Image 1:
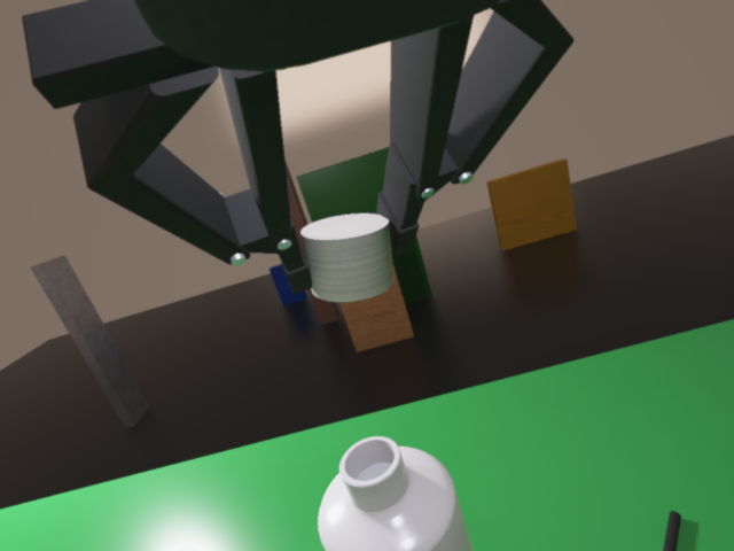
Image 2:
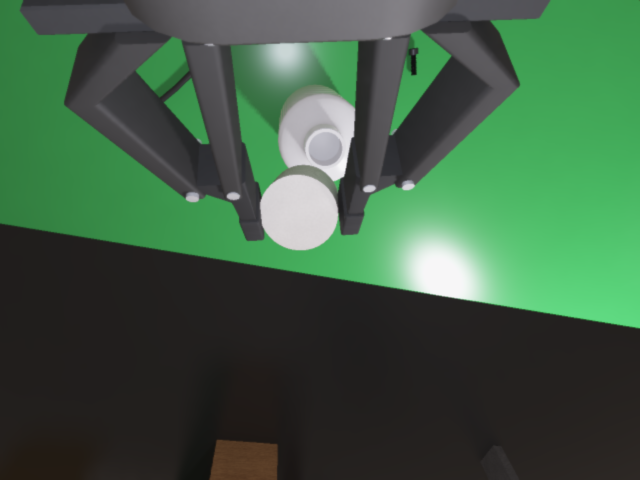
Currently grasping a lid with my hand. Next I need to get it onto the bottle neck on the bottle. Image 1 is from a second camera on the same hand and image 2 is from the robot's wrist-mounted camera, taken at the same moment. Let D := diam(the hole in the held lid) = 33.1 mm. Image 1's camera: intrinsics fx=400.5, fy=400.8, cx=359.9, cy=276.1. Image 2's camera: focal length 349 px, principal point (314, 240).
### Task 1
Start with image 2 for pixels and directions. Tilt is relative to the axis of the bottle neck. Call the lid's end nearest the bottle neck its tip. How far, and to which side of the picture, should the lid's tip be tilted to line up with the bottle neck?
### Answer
9° to the left
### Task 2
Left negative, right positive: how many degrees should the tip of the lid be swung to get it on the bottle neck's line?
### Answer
-9°
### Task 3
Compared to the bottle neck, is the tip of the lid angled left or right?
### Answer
Right.
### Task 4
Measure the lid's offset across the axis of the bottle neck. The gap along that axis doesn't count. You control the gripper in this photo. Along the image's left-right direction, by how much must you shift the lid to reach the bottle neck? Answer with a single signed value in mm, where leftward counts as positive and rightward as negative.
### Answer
-20.3 mm
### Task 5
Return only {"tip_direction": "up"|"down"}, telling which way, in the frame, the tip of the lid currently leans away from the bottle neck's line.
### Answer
{"tip_direction": "down"}
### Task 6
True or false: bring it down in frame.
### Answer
False
